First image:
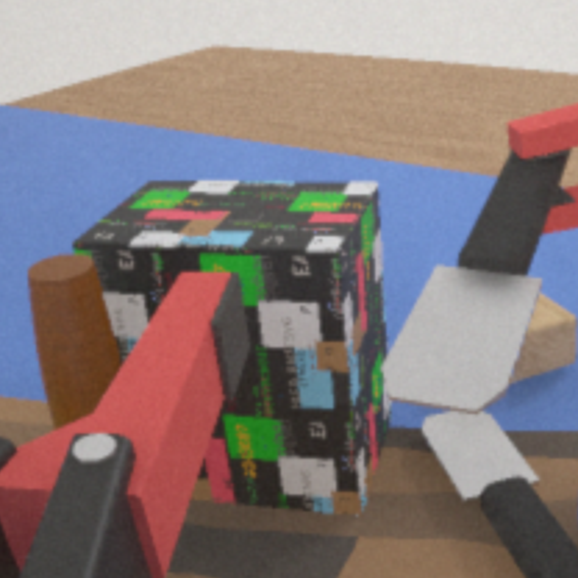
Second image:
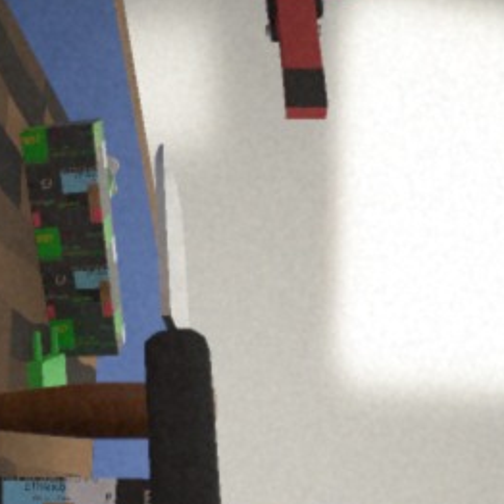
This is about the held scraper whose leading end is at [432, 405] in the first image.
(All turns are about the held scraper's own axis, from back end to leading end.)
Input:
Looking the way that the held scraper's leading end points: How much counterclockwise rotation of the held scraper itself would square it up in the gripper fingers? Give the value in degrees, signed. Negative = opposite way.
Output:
-8

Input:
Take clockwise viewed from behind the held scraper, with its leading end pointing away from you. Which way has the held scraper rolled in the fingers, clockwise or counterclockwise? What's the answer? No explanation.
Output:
counterclockwise

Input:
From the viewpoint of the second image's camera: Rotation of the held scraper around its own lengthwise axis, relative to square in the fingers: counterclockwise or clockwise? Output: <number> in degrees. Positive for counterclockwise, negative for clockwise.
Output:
+8

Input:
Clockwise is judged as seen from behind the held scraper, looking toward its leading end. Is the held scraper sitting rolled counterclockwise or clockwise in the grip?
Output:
counterclockwise
